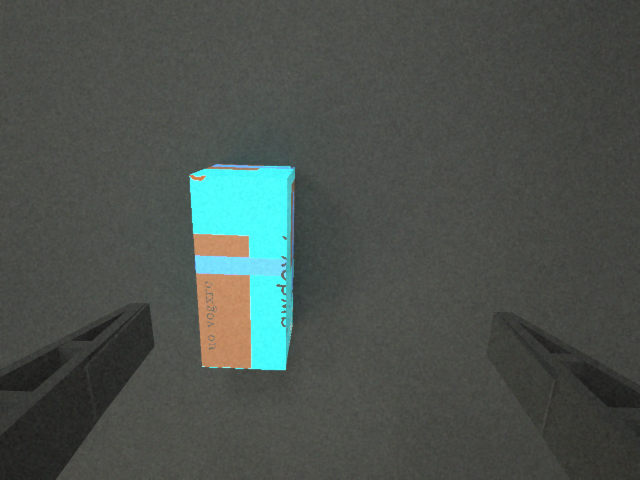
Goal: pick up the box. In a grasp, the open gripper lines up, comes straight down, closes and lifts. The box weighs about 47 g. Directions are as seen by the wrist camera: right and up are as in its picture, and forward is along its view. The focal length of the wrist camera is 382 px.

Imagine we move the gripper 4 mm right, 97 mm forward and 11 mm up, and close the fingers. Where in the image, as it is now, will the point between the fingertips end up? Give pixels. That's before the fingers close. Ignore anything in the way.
[327, 266]

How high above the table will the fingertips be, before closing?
18 mm

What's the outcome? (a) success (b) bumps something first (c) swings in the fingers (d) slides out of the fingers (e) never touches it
b

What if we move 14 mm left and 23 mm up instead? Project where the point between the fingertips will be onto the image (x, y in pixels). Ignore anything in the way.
[271, 249]
